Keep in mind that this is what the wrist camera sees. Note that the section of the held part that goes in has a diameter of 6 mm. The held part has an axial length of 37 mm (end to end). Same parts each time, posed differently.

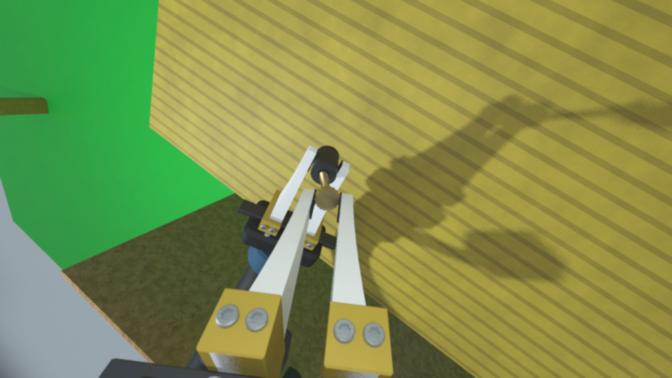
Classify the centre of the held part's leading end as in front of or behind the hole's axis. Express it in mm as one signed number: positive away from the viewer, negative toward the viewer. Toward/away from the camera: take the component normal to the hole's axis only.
0.1

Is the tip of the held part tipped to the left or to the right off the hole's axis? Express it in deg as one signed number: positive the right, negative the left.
-8

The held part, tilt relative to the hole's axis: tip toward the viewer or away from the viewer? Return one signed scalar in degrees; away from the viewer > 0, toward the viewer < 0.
12

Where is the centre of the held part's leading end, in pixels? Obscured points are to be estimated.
[323, 175]

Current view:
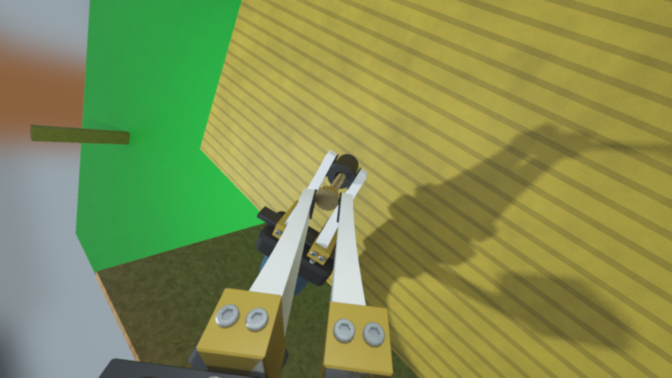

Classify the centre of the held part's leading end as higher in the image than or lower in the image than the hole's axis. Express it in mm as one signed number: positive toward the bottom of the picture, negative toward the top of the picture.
-0.9

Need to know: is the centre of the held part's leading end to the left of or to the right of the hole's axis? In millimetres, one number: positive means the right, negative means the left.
1.9

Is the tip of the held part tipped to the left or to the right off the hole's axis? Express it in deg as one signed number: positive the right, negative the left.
1

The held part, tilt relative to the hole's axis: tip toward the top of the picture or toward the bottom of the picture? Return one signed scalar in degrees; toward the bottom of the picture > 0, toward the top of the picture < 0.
0

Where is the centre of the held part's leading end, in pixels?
[341, 177]

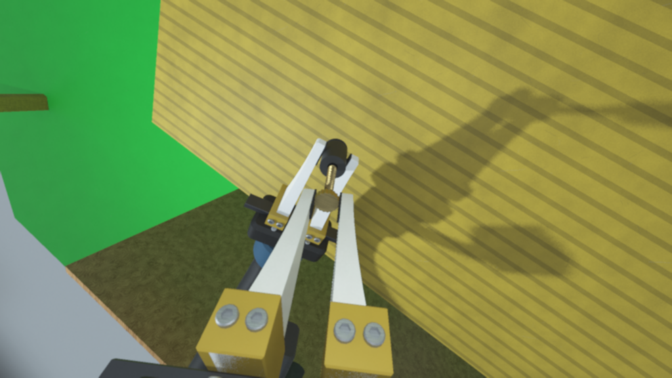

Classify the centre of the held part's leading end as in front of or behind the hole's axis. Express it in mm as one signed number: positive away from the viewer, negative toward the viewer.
0.0

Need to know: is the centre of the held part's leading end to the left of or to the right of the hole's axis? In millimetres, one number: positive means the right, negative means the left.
0.0

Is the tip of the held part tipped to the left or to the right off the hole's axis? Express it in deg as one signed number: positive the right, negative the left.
0

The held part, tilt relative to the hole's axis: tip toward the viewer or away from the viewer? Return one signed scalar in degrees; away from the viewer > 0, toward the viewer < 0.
0

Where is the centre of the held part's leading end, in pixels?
[332, 168]

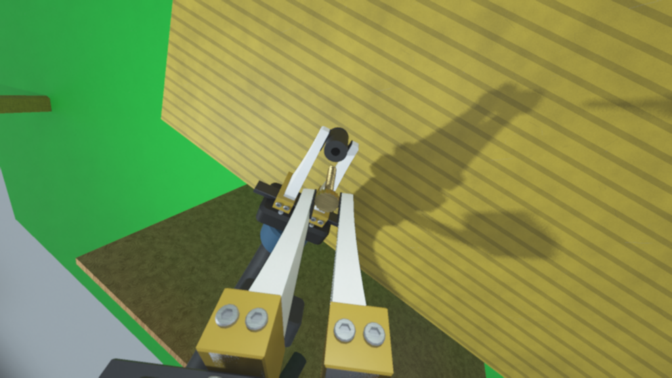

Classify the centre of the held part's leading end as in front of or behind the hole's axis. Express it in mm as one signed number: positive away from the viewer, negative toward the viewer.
0.0

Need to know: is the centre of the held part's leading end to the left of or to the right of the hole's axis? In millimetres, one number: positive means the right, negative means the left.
0.0

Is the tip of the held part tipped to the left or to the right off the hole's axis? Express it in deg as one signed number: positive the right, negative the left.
0

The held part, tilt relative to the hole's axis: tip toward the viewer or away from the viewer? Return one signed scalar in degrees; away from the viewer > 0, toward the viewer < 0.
0

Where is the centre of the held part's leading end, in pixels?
[332, 169]

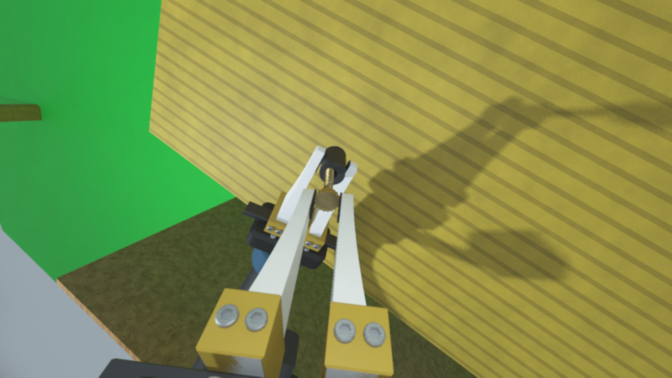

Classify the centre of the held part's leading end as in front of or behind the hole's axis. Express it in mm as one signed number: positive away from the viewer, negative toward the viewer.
-2.7

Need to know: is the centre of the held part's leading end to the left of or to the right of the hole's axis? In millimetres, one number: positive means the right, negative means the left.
-1.8

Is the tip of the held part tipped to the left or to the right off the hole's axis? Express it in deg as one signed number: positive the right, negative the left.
-2

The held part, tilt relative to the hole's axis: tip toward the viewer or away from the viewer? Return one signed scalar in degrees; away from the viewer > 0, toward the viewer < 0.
3

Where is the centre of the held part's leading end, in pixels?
[329, 171]

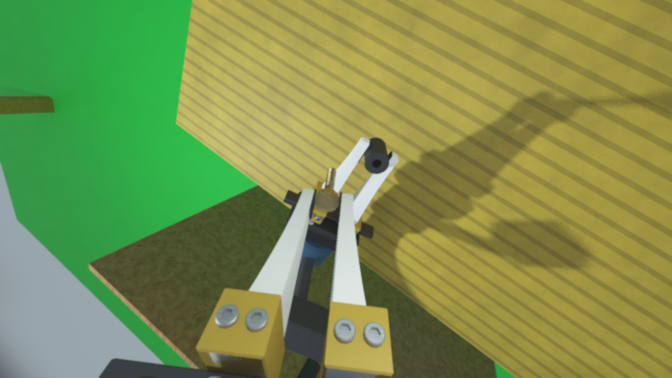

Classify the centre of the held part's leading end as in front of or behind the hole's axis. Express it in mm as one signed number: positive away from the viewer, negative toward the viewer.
-4.5

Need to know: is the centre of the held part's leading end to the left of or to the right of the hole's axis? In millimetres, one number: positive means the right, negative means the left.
-32.0

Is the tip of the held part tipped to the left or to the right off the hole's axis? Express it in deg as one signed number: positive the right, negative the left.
0

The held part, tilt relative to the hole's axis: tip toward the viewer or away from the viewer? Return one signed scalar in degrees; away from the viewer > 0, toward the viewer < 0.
3

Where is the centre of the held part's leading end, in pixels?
[332, 170]

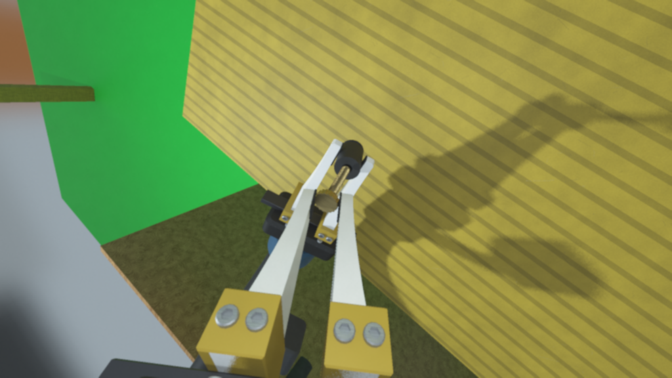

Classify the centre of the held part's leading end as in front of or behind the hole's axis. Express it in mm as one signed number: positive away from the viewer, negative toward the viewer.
-1.4

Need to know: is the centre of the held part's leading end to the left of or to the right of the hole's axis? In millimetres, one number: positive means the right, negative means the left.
-0.6

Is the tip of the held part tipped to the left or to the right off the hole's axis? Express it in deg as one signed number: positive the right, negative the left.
9

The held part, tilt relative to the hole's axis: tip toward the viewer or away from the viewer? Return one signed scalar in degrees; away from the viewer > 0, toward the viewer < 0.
-3

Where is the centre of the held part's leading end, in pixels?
[345, 169]

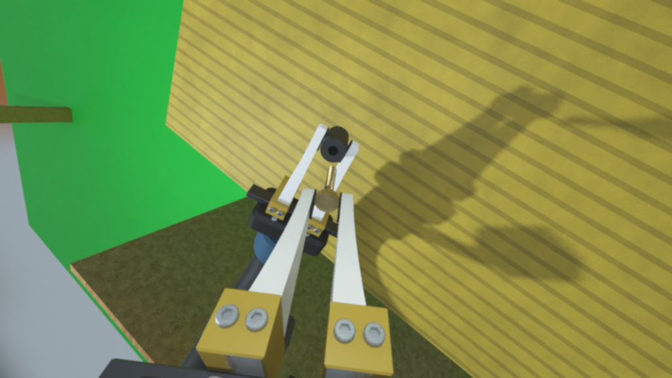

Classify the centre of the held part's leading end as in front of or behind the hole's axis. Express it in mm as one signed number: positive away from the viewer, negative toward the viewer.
8.5

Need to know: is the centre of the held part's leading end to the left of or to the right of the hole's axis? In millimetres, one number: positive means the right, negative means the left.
3.4

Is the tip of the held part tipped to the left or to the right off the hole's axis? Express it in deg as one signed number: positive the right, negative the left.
-3

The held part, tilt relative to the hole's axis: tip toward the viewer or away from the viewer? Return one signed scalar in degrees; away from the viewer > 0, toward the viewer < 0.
-3

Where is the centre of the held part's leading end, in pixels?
[332, 169]
